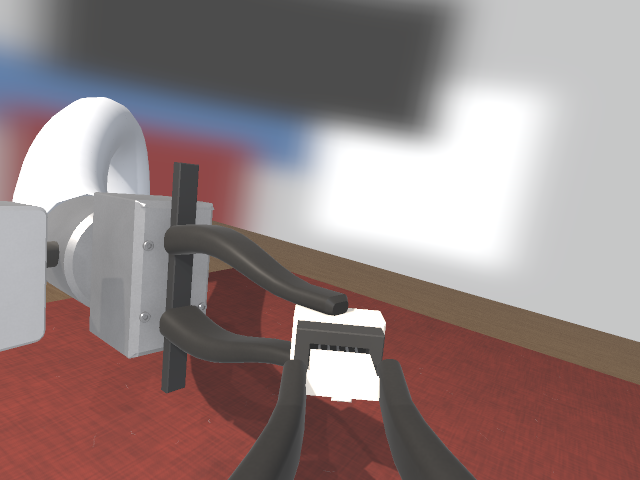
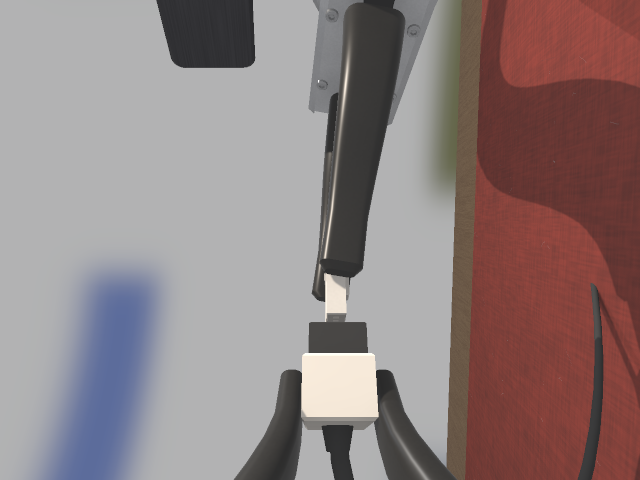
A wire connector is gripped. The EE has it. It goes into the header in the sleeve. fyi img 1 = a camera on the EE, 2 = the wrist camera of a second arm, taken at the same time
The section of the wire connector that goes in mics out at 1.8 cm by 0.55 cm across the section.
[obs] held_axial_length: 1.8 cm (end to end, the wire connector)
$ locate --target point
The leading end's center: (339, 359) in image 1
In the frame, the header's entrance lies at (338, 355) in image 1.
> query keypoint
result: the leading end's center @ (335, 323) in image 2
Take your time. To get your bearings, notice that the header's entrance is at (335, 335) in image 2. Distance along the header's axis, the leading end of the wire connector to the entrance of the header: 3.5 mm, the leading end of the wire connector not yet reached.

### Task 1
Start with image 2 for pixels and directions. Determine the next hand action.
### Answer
It's lined up and straight, so guide it straight in.

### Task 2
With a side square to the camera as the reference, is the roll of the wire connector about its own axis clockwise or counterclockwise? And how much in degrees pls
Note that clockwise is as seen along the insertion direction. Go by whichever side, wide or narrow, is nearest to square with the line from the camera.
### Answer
counterclockwise, 2 degrees

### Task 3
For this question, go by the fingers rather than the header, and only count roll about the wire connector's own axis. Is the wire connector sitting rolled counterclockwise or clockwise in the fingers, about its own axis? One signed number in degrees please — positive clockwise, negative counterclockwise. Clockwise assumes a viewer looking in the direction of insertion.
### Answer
+6

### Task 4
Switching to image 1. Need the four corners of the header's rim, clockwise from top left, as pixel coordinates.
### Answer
(309, 343), (369, 348), (367, 367), (307, 362)

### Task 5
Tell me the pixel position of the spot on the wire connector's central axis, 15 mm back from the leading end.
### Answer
(342, 382)

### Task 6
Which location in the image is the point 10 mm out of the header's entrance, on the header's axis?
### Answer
(340, 368)

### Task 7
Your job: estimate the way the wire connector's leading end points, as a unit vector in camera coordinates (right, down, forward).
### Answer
[-0.01, -0.12, 0.99]

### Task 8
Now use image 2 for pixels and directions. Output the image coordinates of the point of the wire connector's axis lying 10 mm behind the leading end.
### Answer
(334, 291)

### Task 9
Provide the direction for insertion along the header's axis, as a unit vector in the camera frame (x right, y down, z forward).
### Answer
[0.00, 0.89, -0.46]

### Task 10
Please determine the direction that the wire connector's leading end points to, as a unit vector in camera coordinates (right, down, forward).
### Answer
[0.00, 0.88, -0.47]

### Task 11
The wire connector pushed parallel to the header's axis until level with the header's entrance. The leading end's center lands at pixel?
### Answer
(335, 335)

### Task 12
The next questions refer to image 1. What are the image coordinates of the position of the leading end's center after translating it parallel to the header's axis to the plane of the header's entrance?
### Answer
(338, 355)
